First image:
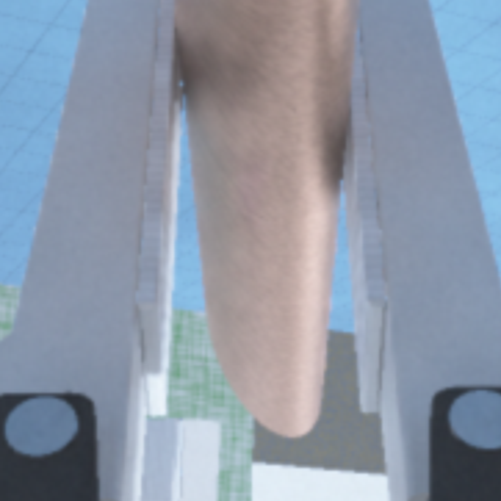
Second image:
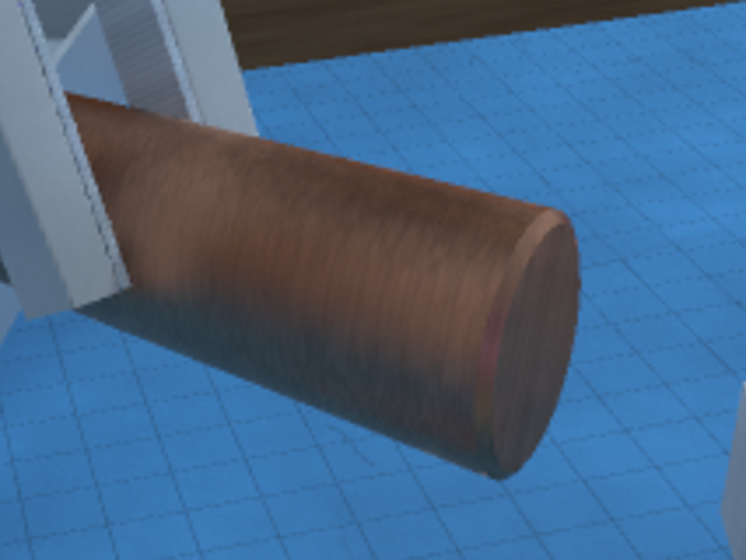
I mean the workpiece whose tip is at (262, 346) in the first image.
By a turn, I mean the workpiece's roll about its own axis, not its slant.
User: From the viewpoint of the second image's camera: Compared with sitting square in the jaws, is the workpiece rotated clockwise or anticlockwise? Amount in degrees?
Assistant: clockwise, 21°
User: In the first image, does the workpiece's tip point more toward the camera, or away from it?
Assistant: away
